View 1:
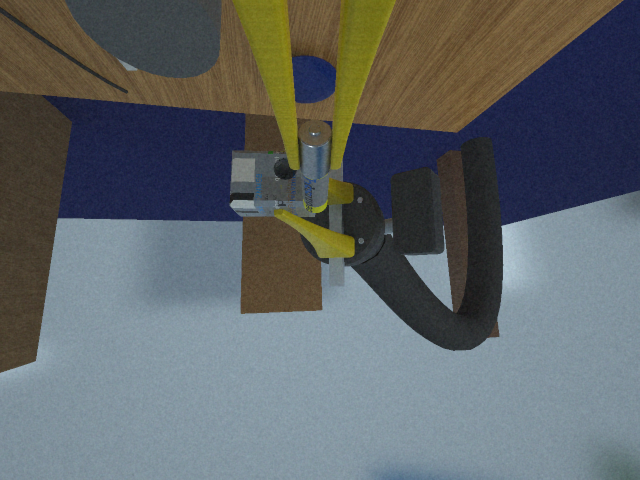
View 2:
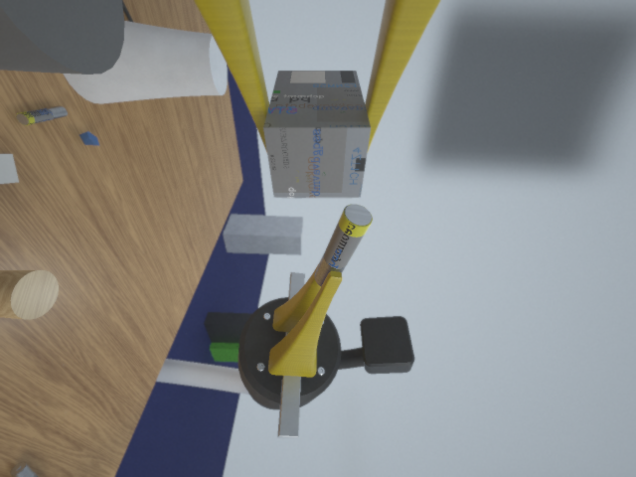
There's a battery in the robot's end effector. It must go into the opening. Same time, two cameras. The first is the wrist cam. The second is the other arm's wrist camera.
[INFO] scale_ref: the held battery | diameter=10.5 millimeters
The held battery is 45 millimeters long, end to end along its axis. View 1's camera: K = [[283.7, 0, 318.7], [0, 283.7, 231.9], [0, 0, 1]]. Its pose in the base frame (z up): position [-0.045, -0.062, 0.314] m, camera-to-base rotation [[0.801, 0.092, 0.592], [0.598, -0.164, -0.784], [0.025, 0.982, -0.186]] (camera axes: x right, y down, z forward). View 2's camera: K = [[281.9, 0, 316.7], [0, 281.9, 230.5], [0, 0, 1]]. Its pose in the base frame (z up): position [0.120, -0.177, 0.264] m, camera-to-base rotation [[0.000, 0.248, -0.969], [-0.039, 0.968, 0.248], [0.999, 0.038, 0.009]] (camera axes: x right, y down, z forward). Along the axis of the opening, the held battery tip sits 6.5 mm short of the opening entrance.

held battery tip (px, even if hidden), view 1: (315, 202)
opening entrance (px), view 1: (285, 168)
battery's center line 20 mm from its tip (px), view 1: (315, 177)
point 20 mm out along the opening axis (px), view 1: (282, 149)
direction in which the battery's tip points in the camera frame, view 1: [-0.01, 0.38, 0.92]
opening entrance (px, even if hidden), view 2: (305, 174)
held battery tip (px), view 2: (358, 214)
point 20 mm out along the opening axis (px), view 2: (307, 214)
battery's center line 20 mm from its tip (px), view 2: (341, 248)
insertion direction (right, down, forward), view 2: [0.00, -0.67, -0.74]
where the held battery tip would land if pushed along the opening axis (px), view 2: (360, 200)
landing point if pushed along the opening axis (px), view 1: (314, 206)
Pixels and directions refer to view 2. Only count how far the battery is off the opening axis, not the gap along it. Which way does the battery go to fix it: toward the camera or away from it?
Away from the camera, 12.6 mm.
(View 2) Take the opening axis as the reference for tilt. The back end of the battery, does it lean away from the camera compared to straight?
Yes
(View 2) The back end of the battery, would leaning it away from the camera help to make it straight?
No
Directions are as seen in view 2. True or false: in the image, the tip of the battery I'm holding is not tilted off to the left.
True
